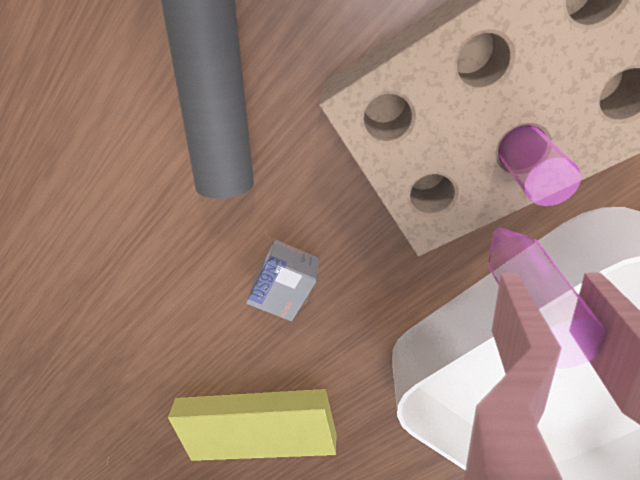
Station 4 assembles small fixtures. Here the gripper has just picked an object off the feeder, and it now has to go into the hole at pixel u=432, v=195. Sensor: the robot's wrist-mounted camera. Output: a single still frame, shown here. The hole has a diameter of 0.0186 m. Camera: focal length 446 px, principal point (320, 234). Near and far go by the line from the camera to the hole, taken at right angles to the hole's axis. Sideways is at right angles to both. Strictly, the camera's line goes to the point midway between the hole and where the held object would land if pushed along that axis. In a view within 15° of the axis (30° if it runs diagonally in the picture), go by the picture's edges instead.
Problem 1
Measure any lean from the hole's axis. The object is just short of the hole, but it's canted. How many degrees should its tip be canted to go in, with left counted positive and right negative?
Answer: -3°
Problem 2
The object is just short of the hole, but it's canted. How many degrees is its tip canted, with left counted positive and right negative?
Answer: +3°
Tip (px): (499, 233)
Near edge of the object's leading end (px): (497, 228)
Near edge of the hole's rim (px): (424, 177)
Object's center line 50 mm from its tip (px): (563, 332)
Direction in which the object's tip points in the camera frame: [0.00, -0.53, 0.85]
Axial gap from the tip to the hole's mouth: 30.2 mm
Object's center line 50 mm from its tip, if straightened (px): (552, 333)
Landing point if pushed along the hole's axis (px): (479, 194)
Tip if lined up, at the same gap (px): (445, 233)
